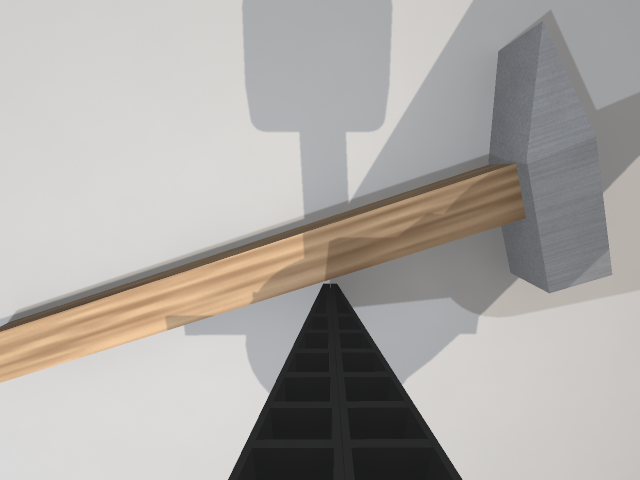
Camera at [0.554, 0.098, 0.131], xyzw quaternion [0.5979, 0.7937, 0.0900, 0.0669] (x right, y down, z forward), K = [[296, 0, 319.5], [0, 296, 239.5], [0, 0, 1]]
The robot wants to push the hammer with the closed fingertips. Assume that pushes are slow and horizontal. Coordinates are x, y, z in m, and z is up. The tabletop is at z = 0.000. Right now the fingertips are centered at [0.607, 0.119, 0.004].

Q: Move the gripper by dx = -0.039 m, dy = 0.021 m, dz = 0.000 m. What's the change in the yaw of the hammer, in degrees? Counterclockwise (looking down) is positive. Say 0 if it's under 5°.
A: -13

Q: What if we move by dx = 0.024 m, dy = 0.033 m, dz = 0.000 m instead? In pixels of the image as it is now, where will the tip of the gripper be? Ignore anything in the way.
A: [381, 360]
